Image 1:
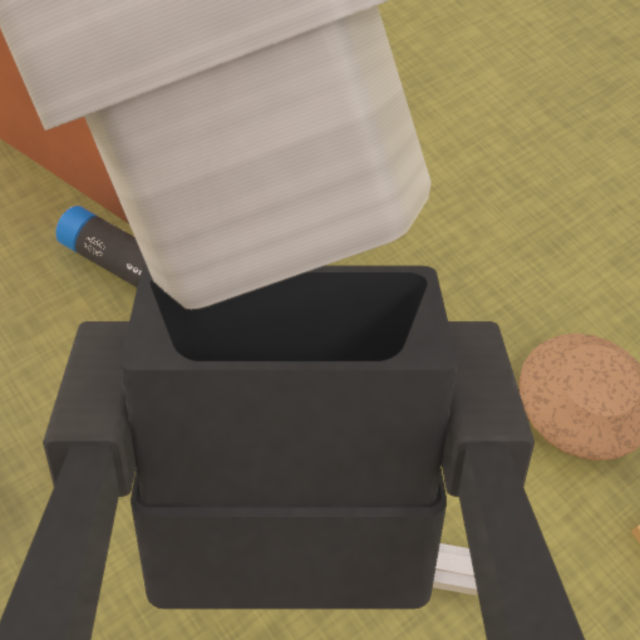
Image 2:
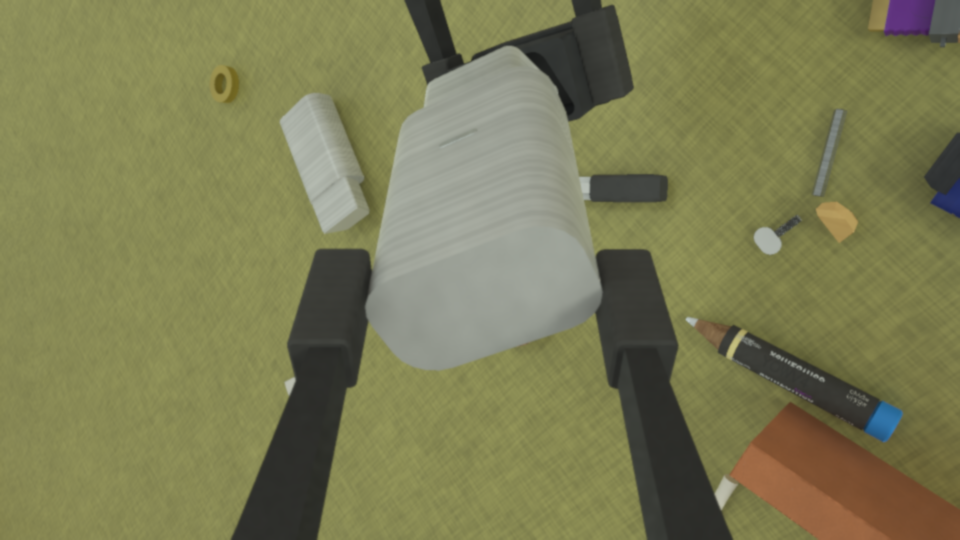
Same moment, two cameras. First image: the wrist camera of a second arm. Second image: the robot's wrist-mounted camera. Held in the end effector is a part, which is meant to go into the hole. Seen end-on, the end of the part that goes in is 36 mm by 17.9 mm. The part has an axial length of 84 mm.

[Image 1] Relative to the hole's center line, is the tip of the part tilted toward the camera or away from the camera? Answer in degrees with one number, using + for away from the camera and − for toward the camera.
-20

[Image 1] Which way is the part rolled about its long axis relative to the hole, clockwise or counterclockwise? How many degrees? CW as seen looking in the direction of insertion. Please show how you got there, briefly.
Across its tip, its midline runs from (159, 304) to (434, 207)
Matched to the hole, that would run from (161, 301) to (435, 209)
So it's rolled about 4° counterclockwise
Answer: 4° counterclockwise

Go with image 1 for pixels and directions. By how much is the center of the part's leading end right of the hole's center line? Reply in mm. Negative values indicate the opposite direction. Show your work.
Tip at (294, 256), hole at (288, 313)
Gap along the axis ≈ 11.2 mm
Pushed straight in, it lands at (294, 333)
Its miss has a component of 5.6 px right
Scale that way ≈ 8.0 px/mm
Offset = 5.6 / 8.0 = 0.7 mm
Answer: +0.7

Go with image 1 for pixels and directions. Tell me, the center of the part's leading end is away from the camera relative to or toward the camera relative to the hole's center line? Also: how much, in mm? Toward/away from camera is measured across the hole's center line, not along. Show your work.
Image 1: tip at (294, 256), hole at (288, 313)
Image 2: tip at (483, 91), hole at (507, 95)
Let g be the gap along the axis, d the offset away from image 1's camera, and s the offset to the right in image 1
s ≈ 0.7 mm
In image 1 it looks 6.6 mm out along the axis: 0.8 g + 0.6 d = 6.6
In image 2 it looks -4.1 mm across the axis (down is positive): 0.98 d - 0.22 s = -4.1
Solving: g = 11.3 mm, d = -4.0 mm
Answer: 4.0 mm toward
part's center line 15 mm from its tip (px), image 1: (249, 131)
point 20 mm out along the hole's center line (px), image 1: (288, 171)
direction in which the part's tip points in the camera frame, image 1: [0.34, 0.89, 0.30]
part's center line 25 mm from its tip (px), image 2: (483, 136)
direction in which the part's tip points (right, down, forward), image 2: [0.00, -0.63, 0.78]
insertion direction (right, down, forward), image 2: [0.44, -0.42, 0.79]
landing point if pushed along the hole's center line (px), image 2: (500, 82)

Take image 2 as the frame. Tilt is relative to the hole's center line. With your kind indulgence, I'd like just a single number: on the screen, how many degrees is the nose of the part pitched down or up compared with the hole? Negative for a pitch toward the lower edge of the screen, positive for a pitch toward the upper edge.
+22°
